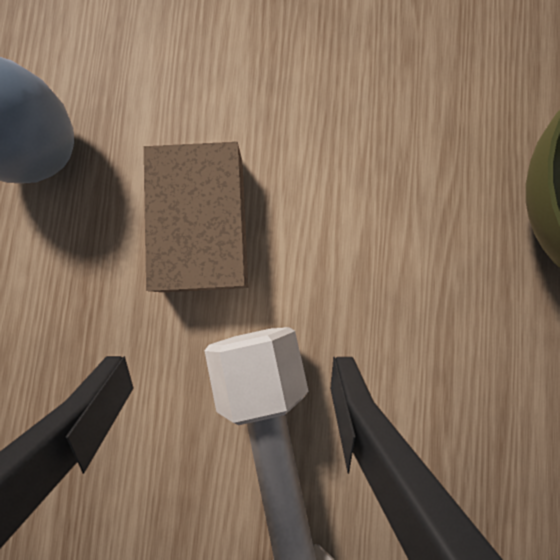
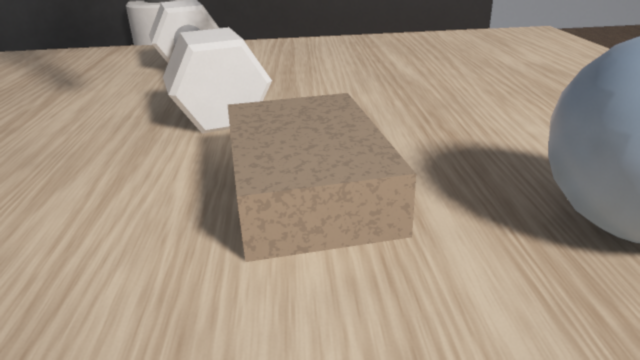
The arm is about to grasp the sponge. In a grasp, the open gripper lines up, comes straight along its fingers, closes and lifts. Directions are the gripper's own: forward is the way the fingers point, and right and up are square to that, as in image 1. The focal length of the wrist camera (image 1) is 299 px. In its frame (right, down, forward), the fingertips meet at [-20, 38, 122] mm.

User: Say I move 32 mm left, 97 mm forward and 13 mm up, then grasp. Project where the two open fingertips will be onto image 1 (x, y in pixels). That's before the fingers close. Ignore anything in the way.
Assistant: [143, 256] and [264, 256]

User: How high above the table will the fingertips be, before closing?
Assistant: 11 mm

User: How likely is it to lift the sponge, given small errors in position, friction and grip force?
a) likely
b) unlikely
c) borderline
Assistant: a
